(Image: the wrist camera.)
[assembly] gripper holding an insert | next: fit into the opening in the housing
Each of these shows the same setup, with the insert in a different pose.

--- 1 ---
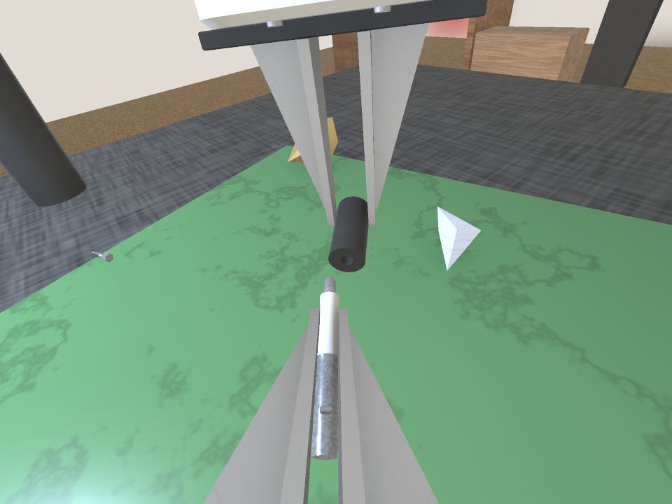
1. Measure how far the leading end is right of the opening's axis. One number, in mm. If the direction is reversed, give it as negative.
-6
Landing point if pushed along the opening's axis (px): (333, 259)

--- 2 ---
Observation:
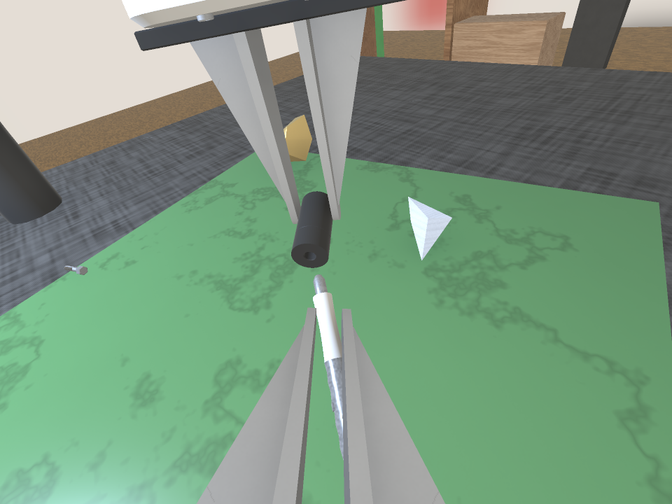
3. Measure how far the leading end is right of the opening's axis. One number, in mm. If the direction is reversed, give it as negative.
5
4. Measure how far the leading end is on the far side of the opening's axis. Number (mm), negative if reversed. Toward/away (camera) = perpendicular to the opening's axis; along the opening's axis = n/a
-1
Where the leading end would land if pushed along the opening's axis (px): (320, 256)

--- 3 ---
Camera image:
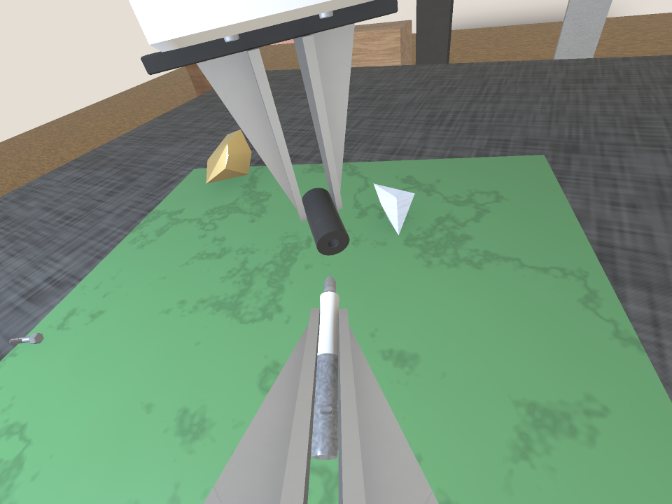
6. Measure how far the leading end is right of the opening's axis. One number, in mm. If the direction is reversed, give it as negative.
-7
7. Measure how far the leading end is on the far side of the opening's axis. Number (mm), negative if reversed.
-6
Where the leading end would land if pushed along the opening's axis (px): (317, 240)

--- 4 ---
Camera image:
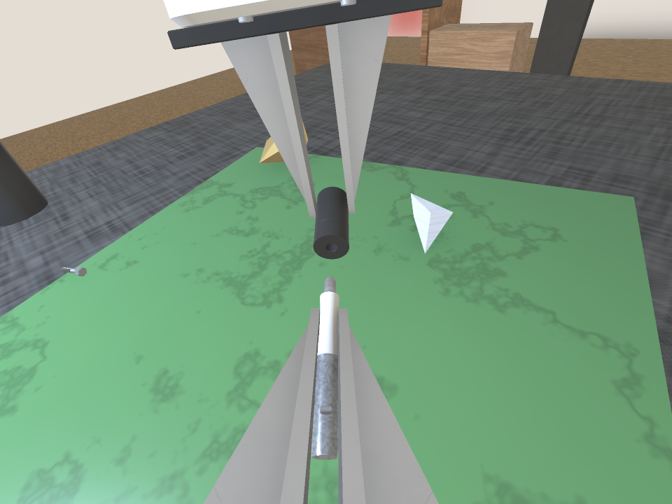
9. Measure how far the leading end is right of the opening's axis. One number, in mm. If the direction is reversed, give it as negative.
0
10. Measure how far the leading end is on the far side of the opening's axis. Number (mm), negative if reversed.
0
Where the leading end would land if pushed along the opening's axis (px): (331, 247)

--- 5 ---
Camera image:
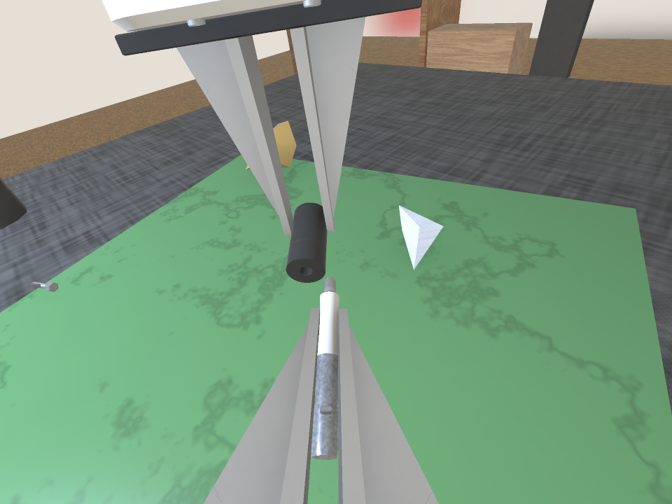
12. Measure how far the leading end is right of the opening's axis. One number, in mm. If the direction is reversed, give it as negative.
11
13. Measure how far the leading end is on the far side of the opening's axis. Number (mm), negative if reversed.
2
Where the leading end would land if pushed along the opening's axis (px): (330, 275)

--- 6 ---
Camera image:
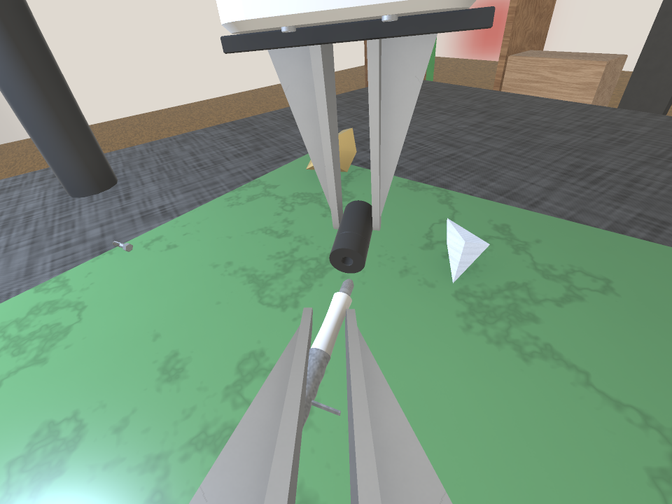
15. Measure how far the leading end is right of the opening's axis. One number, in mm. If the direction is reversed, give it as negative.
3
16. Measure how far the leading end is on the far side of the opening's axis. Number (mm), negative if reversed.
-1
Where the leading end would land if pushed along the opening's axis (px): (354, 261)
